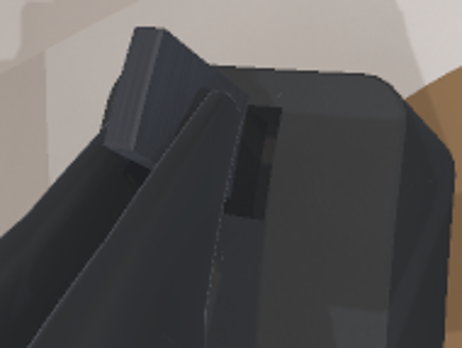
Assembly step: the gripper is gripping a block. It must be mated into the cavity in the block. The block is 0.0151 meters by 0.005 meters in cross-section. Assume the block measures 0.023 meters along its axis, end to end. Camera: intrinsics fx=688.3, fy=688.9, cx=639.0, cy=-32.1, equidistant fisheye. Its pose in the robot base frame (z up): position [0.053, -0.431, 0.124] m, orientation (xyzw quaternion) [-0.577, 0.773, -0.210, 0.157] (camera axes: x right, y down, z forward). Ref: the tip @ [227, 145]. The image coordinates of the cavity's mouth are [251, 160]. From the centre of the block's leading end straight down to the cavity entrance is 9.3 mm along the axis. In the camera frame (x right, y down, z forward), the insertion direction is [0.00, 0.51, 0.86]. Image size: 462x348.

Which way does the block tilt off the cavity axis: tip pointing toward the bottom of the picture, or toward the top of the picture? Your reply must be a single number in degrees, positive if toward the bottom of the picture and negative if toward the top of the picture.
0

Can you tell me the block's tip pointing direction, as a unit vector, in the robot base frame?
[0.00, 0.00, -1.00]

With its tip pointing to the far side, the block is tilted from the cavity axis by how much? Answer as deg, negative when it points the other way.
0

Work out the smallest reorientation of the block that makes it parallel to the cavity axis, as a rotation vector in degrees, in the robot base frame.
[0, 0, 0]
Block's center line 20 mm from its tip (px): [145, 94]
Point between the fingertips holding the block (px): [192, 98]
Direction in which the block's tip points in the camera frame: [-0.01, 0.50, 0.86]
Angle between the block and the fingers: 69°
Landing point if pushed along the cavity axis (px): [258, 163]
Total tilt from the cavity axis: 0°
